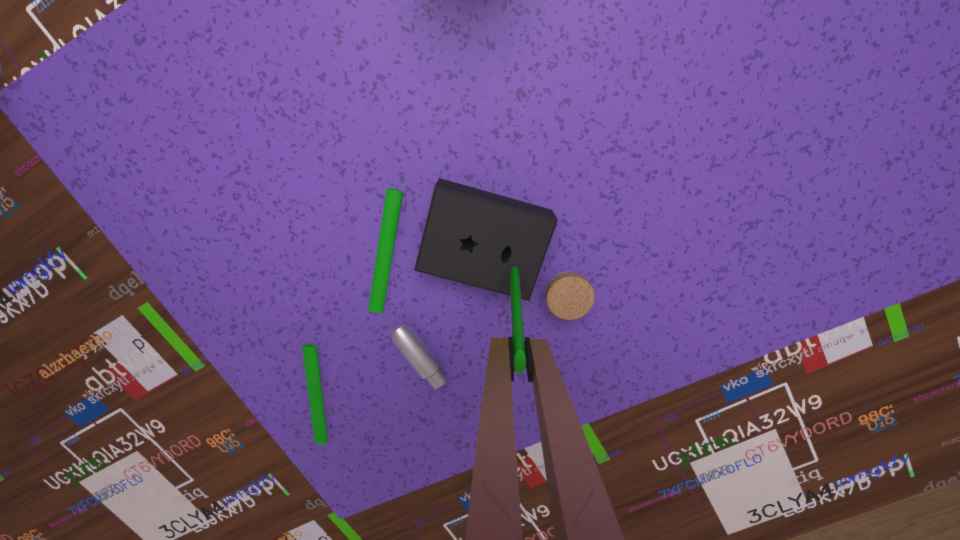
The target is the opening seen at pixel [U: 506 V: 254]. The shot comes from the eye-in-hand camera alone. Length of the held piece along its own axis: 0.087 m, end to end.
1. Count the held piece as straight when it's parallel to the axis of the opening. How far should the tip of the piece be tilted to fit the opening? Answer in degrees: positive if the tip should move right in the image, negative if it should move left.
-2°
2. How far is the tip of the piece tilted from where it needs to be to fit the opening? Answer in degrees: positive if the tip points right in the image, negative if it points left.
+2°
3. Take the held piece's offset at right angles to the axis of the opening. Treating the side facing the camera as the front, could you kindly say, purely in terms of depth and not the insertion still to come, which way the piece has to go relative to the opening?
Toward the front
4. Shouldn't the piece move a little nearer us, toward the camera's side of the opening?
Yes
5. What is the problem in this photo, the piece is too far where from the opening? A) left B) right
B
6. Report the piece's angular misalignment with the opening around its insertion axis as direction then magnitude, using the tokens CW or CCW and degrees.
CCW 15
